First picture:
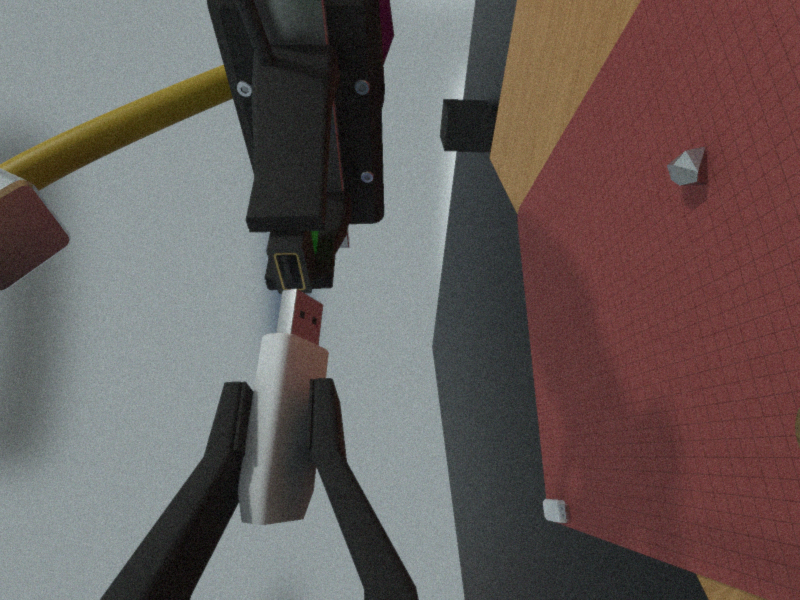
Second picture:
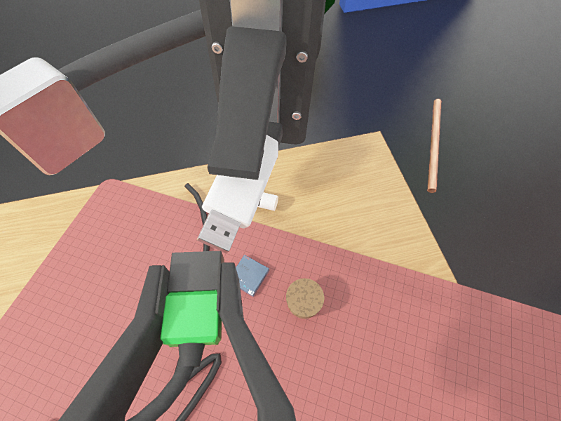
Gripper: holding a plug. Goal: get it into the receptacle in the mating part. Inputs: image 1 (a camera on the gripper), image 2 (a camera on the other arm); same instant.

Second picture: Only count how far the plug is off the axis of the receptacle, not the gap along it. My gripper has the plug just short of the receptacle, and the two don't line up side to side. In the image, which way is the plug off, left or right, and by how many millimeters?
Right, 4.4 mm
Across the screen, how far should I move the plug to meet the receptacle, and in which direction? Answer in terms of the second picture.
4.4 mm to the left
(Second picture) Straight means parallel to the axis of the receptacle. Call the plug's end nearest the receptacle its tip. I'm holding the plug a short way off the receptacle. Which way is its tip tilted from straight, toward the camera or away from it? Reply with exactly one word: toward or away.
away
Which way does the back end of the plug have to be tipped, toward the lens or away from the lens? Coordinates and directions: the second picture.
Away from the lens
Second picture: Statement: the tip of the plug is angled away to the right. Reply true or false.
false
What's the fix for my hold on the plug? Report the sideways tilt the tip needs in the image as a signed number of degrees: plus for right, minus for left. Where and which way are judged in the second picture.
19°
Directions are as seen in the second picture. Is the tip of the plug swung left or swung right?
It's swung left.
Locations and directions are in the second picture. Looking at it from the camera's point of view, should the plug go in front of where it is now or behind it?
front
